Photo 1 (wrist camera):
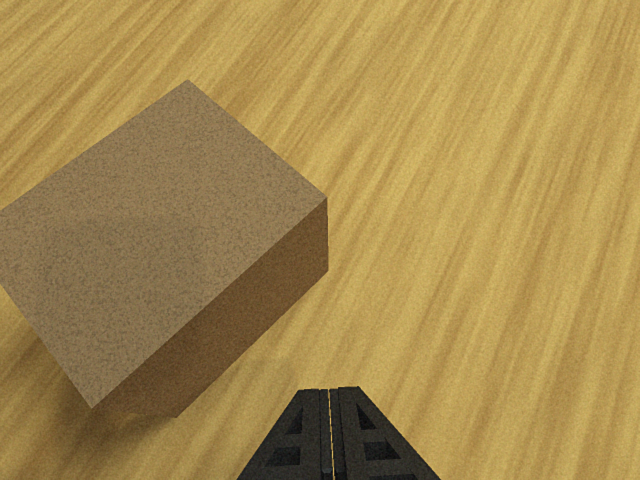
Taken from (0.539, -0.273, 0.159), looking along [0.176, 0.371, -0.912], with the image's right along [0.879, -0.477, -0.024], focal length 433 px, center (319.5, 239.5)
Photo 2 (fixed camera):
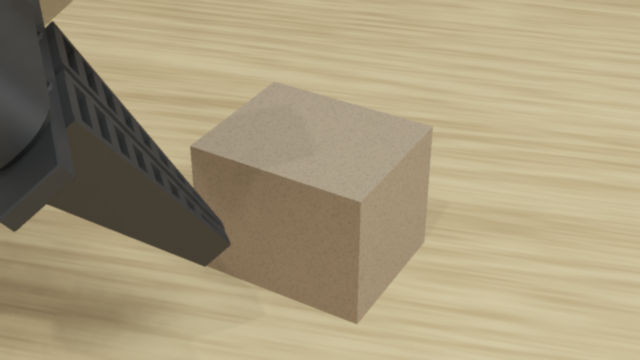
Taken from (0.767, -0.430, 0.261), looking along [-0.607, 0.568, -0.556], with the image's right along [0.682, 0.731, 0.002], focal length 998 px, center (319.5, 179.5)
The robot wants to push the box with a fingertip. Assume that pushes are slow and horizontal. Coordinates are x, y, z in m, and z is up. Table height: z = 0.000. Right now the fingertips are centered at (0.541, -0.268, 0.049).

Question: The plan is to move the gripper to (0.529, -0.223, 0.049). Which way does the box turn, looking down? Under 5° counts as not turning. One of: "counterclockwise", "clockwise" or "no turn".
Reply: no turn

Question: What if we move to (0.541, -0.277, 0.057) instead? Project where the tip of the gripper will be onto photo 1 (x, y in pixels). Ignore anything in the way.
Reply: (348, 445)

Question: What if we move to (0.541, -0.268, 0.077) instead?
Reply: (329, 402)

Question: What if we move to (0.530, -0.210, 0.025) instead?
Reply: (216, 265)
